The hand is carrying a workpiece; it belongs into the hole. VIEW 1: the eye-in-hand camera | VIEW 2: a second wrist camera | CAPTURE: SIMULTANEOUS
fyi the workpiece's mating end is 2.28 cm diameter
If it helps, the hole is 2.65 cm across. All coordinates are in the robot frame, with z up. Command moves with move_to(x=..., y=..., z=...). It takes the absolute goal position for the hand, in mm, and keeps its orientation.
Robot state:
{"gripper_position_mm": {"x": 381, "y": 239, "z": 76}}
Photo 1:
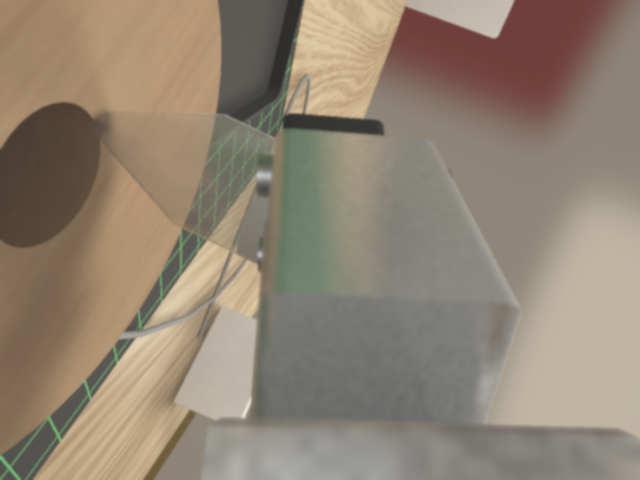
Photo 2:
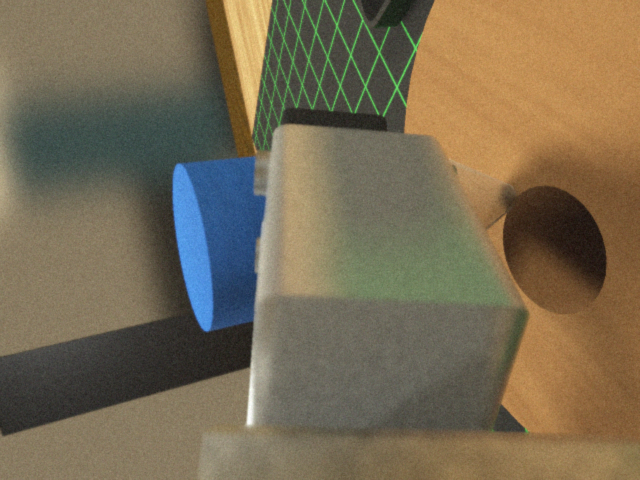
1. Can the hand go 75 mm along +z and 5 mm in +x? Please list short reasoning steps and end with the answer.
Now at {"x": 381, "y": 239, "z": 76}
Move by {"x": 5, "y": 0, "z": 75}
x: 381 + 5 = 386
y: 239 + 0 = 239
z: 76 + 75 = 151
Answer: move_to(x=386, y=239, z=151)
